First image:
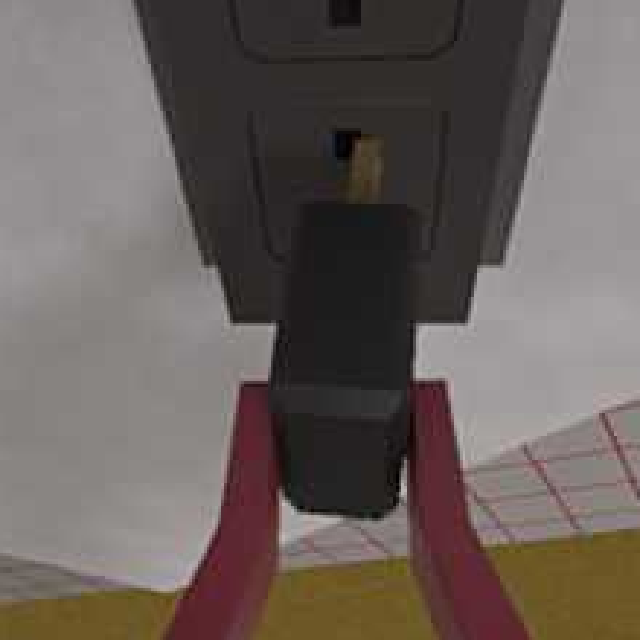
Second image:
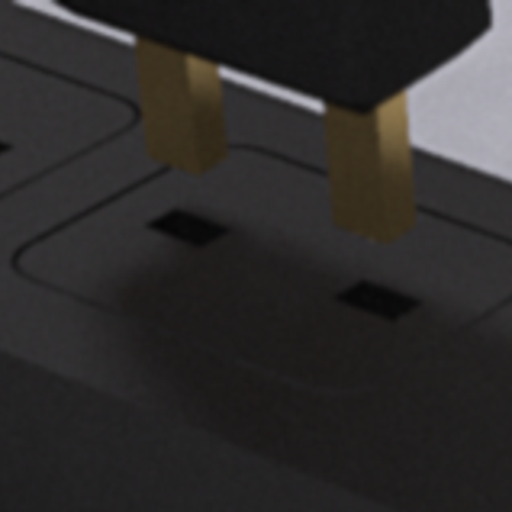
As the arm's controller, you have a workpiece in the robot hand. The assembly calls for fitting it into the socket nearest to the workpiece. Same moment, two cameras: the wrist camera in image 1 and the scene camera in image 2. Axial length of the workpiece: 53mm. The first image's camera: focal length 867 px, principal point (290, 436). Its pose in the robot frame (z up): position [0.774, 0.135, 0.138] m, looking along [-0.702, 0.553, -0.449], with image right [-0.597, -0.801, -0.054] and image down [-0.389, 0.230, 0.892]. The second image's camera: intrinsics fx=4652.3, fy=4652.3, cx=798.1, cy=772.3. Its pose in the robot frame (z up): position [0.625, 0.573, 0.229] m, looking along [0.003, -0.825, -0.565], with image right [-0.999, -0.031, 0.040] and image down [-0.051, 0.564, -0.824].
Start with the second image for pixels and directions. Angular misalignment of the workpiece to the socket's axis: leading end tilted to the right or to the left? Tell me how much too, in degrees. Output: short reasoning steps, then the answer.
Leading end at (280, 195)
10 mm back along its center line: (271, 97)
If it were straight, that would be at (277, 95)
The difference has a component of 6.6 px to the left
At about 11.3 px/mm, that's 6.6 / 11.3 = 0.6 mm
Its rear end leans asin(0.6 / 10) = 3° that way, so its leading end points to the right
=> 3° right

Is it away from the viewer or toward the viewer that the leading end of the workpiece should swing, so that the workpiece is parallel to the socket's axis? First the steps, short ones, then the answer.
Leading end at (280, 195)
10 mm back along its center line: (271, 97)
If it were straight, that would be at (277, 95)
The difference has a component of 1.9 px toward the viewer
At about 5.02 px/mm, that's 1.9 / 5.02 = 0.4 mm
Its rear end leans asin(0.4 / 10) = 2° that way, so its leading end points away from the viewer
=> Toward

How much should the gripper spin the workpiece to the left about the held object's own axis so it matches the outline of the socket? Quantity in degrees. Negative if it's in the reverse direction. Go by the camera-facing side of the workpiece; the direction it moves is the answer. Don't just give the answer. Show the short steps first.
Across its leading end, its midline runs from (162, 152) to (402, 239)
Matched to the socket, that would run from (160, 153) to (403, 238)
So it's rolled about 1° to the left
=> -1

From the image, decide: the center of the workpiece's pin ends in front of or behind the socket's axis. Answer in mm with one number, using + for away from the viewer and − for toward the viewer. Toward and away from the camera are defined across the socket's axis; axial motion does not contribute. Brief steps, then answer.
The second image: leading end at (280, 195), socket at (282, 263)
The first image: leading end at (366, 199), socket at (348, 191)
Let g be the gap along the axis, d the offset away from the second image's camera, and s the offset to the right in the second image
s ≈ 0.0 mm
In the second image it looks 6.1 mm out along the axis: 0.88 g + 0.47 d = 6.1
In the first image it looks 1.4 mm out along the axis: 0.74 g - 0.46 d + 0.5 s = 1.4
Solving: g = 4.6 mm, d = 4.4 mm
=> 4.4
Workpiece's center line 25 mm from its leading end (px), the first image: (354, 316)
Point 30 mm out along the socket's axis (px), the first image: (344, 330)
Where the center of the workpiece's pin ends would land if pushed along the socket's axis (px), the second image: (281, 240)
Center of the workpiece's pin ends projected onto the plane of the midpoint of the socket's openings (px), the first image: (367, 179)

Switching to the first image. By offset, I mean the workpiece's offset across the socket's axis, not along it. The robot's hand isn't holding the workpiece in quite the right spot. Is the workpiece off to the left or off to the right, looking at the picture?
It's off to the right.

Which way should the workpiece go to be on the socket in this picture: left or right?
left
